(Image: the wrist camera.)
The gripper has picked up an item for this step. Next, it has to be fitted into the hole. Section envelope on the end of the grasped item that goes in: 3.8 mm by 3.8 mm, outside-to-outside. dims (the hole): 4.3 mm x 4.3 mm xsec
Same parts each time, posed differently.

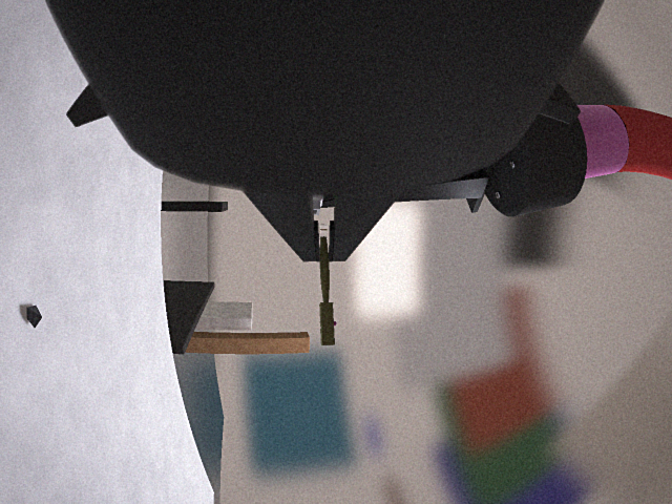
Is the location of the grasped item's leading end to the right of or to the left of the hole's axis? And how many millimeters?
right, 5.8 mm
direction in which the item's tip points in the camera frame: [-0.05, -0.94, 0.34]

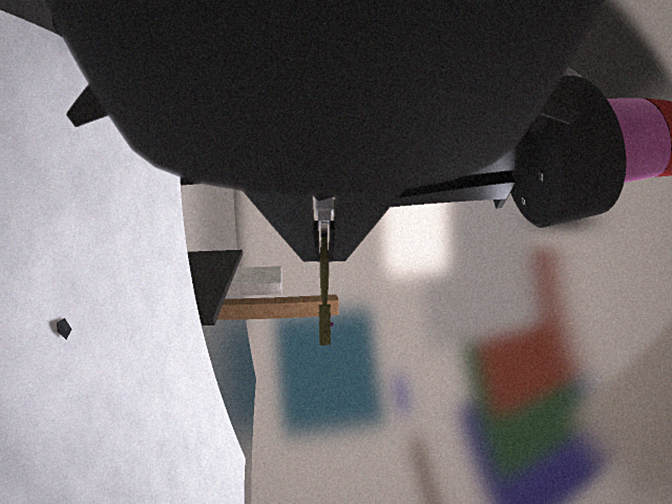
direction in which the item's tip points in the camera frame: [-0.01, -1.00, 0.07]

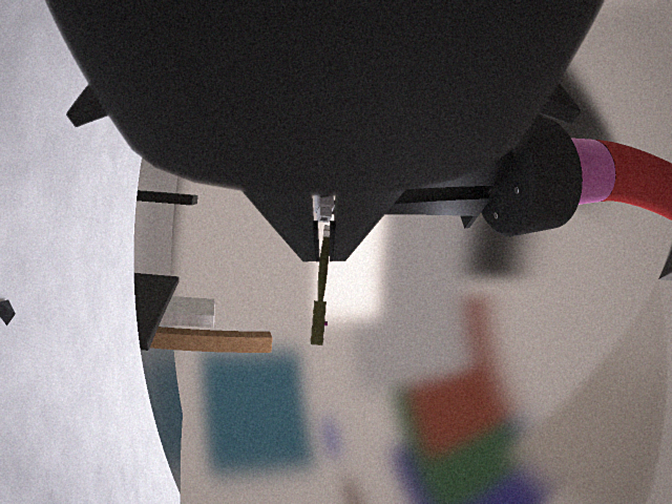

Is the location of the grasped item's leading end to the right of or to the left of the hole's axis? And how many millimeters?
right, 1.8 mm
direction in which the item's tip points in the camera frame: [0.07, -0.92, 0.40]
